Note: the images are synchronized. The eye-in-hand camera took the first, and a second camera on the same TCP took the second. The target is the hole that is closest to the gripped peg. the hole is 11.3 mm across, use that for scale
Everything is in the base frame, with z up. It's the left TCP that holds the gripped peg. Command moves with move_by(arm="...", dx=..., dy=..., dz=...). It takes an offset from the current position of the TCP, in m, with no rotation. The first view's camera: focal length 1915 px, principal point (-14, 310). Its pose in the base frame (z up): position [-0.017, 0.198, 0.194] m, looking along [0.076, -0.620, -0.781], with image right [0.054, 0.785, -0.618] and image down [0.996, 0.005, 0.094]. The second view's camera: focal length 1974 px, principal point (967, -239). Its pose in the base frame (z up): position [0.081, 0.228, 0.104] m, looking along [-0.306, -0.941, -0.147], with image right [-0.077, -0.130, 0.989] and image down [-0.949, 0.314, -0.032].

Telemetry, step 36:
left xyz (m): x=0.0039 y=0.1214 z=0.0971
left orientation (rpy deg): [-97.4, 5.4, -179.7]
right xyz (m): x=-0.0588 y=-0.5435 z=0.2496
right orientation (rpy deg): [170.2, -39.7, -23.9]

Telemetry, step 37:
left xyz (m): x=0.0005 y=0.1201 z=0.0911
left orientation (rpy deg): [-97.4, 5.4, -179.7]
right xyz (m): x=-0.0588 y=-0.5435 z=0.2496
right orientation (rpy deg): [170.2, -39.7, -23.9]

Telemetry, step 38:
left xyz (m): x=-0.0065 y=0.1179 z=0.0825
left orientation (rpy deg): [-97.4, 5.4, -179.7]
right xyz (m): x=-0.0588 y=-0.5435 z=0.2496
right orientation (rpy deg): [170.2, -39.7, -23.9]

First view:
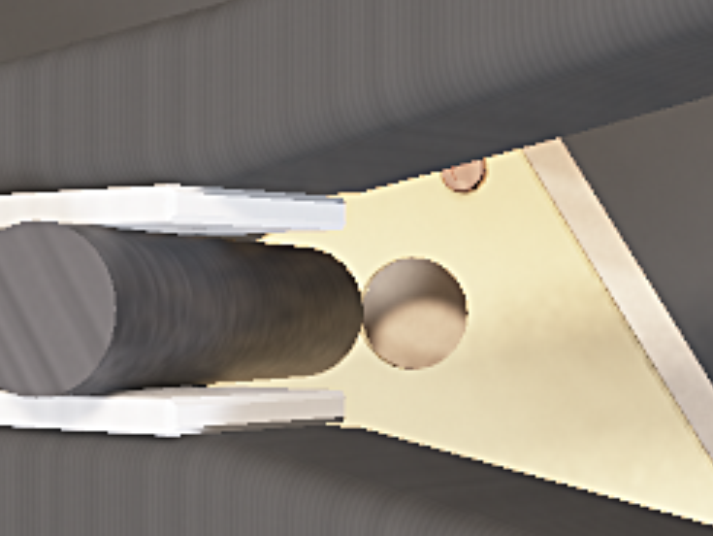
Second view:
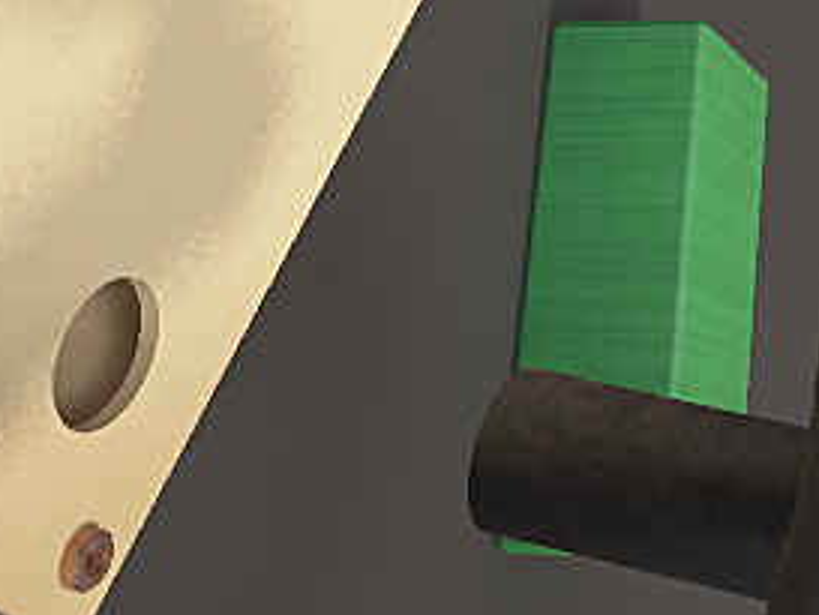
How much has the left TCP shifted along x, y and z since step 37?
x=-0.0070 y=-0.0022 z=-0.0086
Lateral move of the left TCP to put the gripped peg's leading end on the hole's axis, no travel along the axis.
move_by(arm="left", dx=0.0000, dy=0.0000, dz=0.0000)
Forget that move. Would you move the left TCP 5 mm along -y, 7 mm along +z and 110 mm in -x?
move_by(arm="left", dx=-0.1100, dy=-0.0050, dz=0.0070)
